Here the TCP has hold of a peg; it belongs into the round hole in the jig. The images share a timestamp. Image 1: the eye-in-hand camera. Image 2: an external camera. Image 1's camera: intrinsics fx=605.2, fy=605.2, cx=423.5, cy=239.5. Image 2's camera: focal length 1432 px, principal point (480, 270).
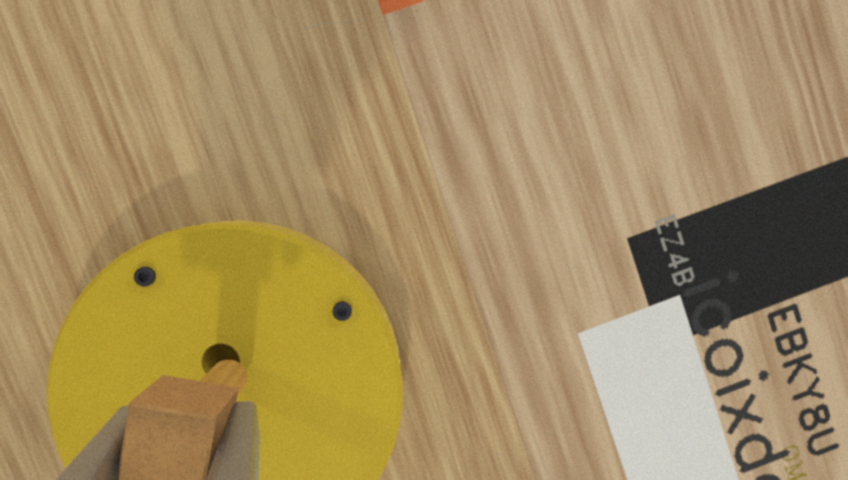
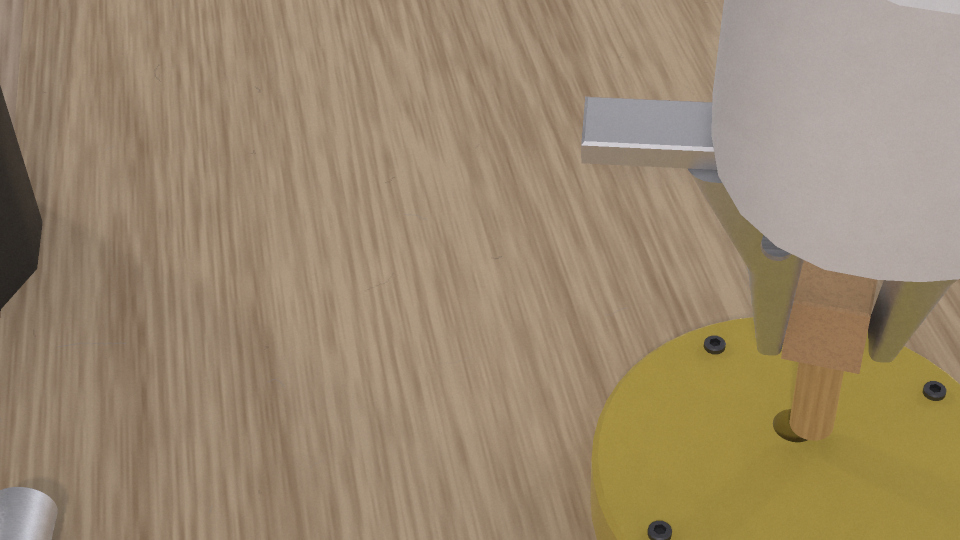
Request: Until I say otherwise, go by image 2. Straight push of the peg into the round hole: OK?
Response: Not yet. Shift the peg 3.3 mm to the left and 2.4 mm further from the camera. Then slide it straight in.
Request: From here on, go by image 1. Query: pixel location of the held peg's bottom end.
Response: (228, 378)
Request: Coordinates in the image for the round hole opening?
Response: (220, 361)
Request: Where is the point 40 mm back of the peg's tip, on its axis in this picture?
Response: (169, 447)
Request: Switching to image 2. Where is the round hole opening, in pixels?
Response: (794, 425)
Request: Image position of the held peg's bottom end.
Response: (811, 423)
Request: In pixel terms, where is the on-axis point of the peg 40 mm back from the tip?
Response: (834, 287)
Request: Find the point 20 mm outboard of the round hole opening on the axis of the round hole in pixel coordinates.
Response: (806, 361)
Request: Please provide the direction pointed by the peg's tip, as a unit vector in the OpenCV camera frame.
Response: [0.05, 0.73, 0.68]
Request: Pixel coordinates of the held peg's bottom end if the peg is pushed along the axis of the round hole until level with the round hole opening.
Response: (809, 436)
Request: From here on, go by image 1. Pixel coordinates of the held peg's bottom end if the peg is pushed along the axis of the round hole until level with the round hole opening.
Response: (232, 372)
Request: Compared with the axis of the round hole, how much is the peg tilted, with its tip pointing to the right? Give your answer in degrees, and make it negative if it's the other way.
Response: 1
